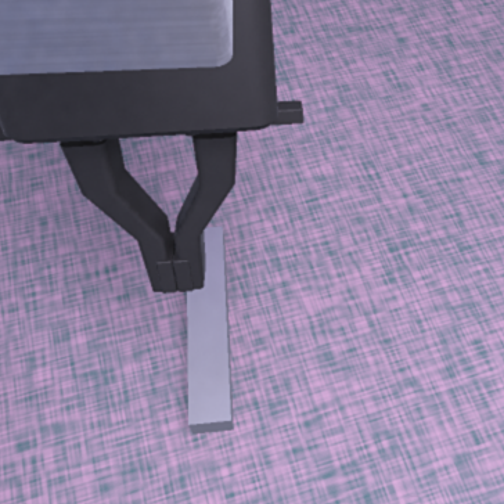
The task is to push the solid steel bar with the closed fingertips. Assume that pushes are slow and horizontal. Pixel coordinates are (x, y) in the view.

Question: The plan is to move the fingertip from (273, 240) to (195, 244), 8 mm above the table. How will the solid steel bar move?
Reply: It slides, and turns counterclockwise by about 20° (seen from above).
